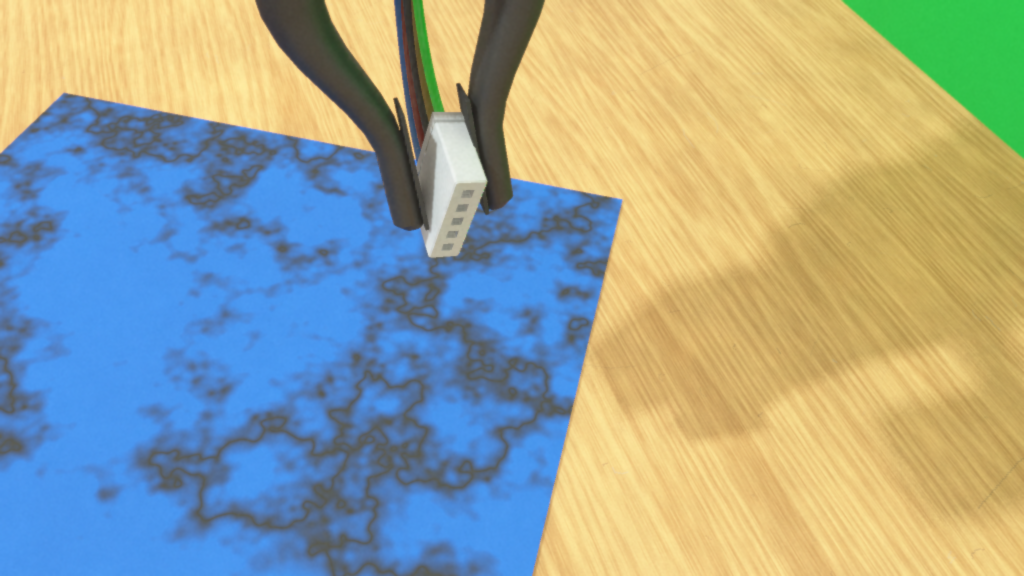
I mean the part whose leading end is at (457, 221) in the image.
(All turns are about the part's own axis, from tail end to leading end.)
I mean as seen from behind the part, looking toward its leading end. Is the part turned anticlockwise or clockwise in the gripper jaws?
Anticlockwise
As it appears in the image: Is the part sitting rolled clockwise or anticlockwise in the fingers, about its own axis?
Clockwise
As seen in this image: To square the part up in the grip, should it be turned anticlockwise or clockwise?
Anticlockwise
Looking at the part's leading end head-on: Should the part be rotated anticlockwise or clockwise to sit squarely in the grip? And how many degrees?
18 deg anticlockwise
